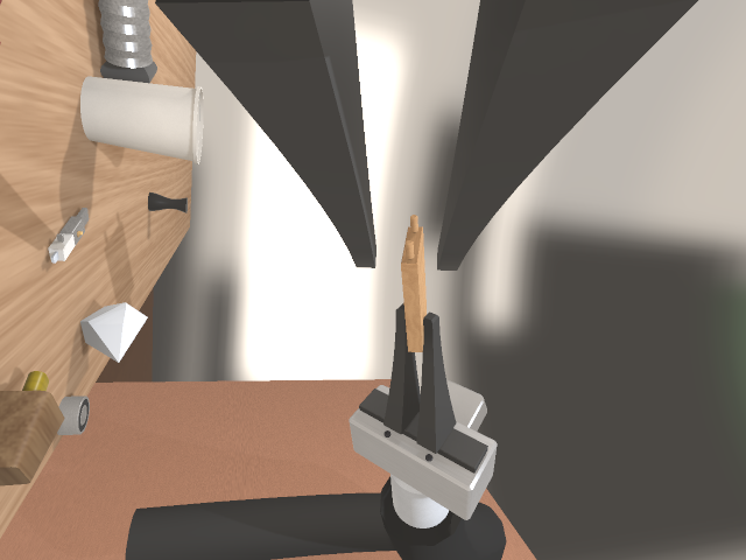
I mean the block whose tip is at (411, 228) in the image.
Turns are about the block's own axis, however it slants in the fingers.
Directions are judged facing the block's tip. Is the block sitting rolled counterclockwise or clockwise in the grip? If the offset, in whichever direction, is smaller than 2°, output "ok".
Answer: Counterclockwise
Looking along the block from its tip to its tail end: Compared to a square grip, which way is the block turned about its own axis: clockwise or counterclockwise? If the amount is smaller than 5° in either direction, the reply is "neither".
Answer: Counterclockwise
